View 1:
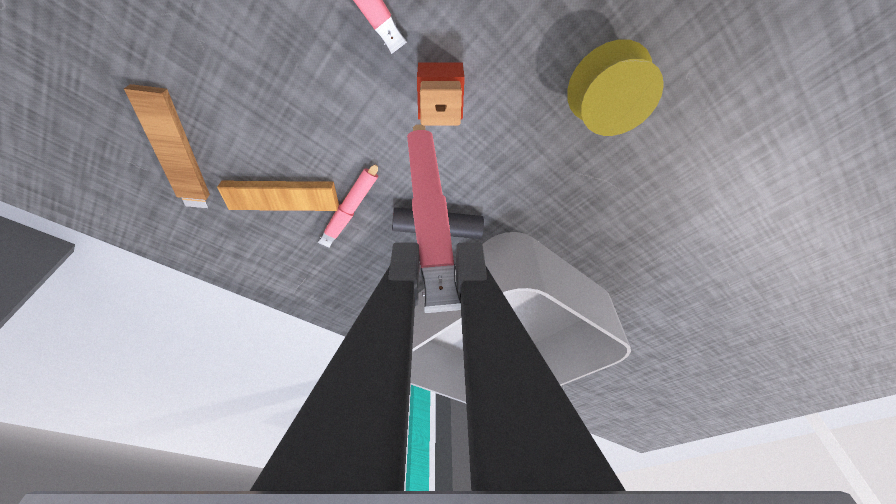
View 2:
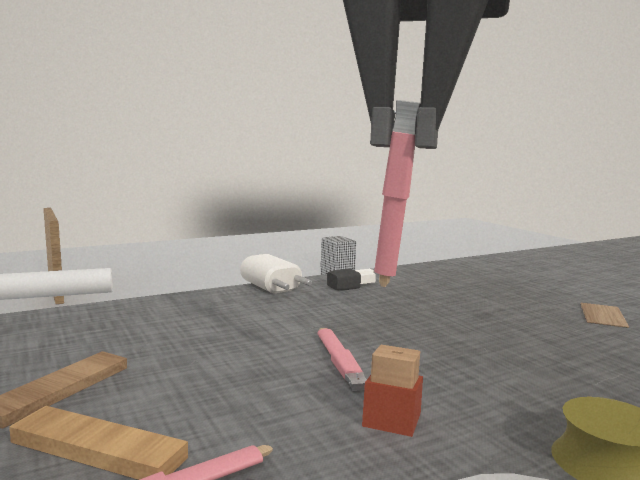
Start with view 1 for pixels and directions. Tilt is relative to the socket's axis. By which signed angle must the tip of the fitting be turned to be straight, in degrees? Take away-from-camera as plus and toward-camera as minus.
+12.3°

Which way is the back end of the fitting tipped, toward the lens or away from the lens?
Away from the lens

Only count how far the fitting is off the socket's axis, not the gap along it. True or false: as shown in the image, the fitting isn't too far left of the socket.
False

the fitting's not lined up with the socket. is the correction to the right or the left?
to the right

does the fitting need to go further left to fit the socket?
no

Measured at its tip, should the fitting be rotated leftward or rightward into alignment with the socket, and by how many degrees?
Rightward, 7.0°

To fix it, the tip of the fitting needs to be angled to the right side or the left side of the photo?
It needs to be angled to the right side.

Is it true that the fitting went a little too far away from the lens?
No
